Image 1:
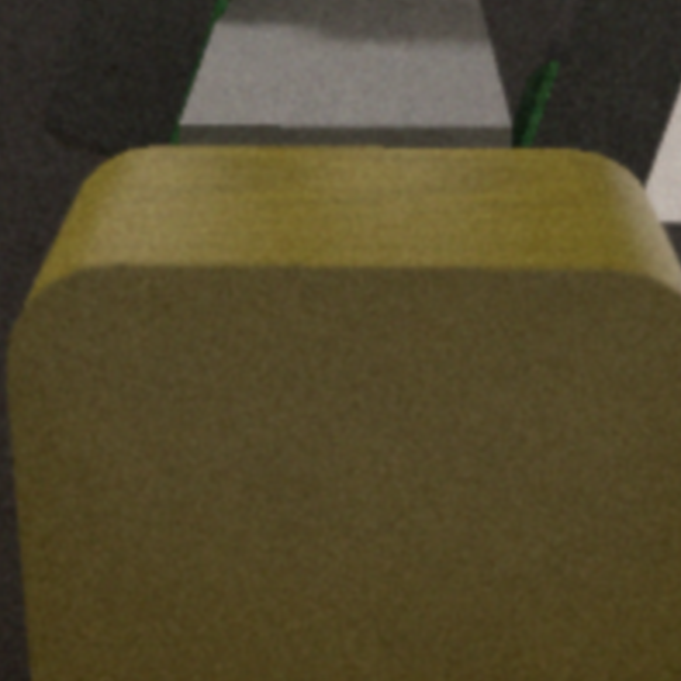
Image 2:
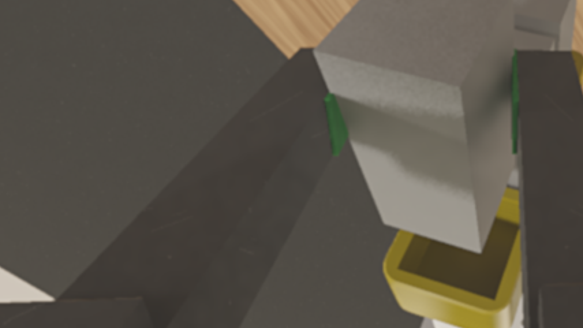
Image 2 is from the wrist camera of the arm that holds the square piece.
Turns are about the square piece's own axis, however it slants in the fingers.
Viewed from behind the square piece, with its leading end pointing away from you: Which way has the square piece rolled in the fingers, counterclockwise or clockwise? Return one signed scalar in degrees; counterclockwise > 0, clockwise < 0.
-19
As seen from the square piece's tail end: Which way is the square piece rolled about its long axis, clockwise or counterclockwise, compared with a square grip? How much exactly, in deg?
clockwise, 19°
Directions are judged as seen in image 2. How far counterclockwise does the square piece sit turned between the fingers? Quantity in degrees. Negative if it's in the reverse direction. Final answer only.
-19
